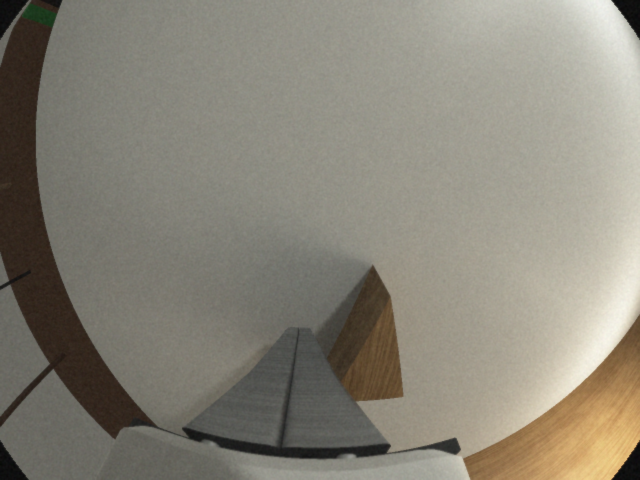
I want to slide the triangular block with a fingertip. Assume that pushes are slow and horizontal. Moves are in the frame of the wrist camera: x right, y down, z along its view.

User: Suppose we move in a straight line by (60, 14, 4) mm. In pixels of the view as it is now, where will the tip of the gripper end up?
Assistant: (402, 346)

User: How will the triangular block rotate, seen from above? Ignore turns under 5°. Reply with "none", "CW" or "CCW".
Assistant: CW

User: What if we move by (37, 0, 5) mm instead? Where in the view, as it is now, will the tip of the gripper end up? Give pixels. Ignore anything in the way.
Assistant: (366, 326)

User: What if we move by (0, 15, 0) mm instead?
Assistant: (300, 354)
